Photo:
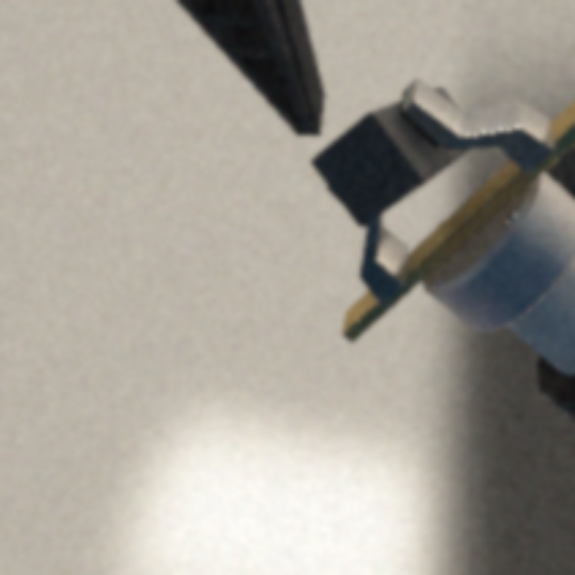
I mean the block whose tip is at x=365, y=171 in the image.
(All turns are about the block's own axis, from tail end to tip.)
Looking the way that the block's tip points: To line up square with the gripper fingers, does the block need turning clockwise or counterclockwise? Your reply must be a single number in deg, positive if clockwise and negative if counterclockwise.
6
